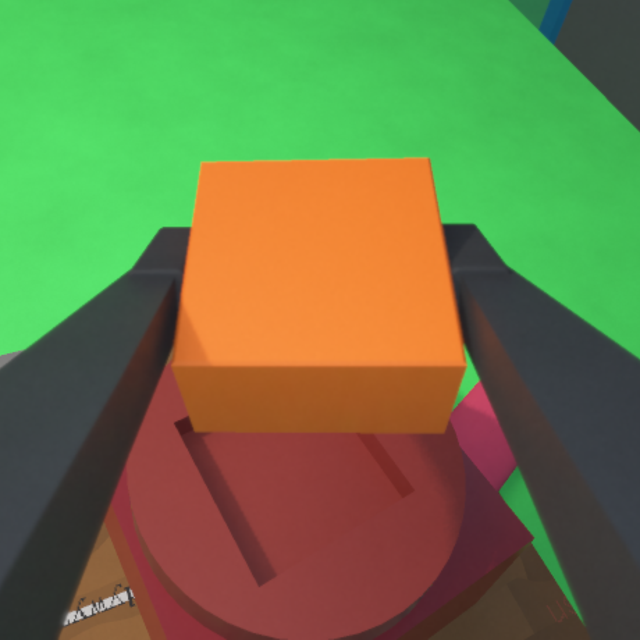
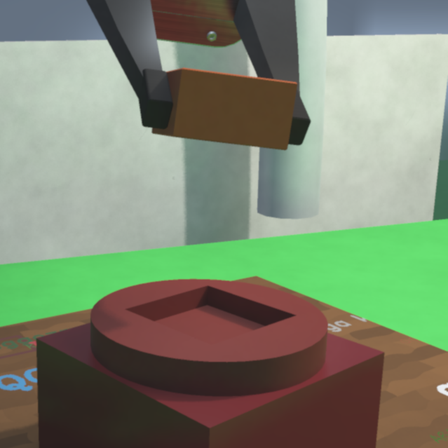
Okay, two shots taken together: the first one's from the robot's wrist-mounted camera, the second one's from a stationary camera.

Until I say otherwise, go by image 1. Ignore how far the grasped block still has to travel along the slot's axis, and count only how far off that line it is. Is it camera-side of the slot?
Yes.

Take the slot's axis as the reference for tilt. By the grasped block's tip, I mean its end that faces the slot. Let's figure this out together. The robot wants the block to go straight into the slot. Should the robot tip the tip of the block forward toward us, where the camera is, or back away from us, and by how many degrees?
Forward toward us, 7 degrees.

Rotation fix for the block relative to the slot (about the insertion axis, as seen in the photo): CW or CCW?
CCW

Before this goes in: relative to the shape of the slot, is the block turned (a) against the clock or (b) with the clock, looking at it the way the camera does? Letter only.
b

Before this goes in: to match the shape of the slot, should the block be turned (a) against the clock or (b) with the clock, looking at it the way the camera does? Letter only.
a

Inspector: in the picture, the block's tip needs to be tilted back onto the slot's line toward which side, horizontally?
Left
